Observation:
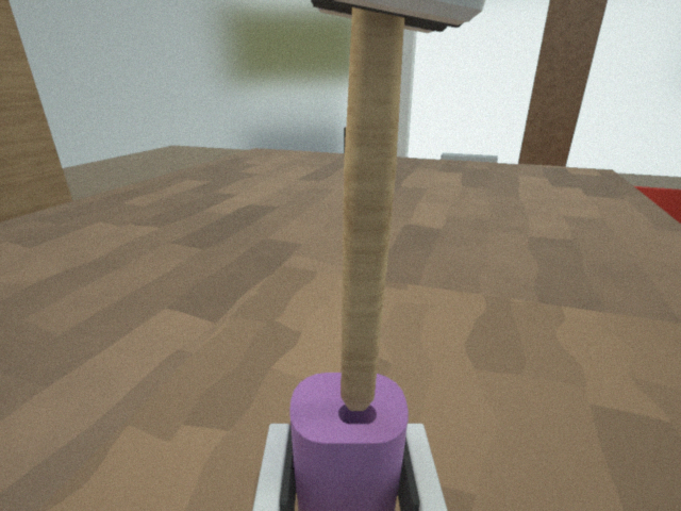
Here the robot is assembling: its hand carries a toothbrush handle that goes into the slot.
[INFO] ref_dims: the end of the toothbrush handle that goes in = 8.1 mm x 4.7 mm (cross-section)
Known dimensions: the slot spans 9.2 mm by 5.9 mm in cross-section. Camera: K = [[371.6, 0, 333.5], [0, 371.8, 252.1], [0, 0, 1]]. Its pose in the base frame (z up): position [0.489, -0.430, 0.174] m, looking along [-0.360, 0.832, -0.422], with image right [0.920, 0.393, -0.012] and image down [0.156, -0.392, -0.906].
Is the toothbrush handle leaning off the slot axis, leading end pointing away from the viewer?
Yes

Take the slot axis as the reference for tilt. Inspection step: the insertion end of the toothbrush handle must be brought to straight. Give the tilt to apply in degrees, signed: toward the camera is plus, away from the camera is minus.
4°

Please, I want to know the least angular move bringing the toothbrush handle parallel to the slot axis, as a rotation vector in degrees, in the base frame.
[-4, -2, 0]

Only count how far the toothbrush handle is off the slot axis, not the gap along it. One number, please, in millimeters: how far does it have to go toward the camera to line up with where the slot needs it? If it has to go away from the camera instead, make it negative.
+1.6 mm

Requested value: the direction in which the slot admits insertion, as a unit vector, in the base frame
[-0.04, 0.05, -1.00]

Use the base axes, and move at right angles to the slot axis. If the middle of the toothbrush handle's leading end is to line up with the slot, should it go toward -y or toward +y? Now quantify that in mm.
-y, 1.4 mm

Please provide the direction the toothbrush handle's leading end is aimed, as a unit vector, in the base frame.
[-0.07, 0.12, -0.99]

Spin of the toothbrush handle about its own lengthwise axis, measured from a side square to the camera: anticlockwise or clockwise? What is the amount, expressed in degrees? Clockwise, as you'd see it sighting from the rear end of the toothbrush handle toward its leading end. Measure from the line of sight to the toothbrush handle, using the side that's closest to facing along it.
Anticlockwise, 6°

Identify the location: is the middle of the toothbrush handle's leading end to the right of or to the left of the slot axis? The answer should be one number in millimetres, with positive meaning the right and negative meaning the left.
-0.2

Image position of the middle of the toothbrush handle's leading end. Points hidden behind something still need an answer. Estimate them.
[357, 405]

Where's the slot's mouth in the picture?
[357, 413]

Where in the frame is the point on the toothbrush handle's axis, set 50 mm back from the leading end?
[367, 222]

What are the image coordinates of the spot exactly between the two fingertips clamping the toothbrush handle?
[381, 16]

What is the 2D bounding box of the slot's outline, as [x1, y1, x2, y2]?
[338, 403, 376, 424]

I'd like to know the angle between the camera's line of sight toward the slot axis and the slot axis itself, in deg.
38°

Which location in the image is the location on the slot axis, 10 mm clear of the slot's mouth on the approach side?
[358, 383]

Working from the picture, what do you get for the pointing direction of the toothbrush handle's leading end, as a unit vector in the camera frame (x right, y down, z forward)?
[0.00, 0.84, 0.55]

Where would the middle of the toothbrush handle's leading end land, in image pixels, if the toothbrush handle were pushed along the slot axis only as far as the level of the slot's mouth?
[356, 407]
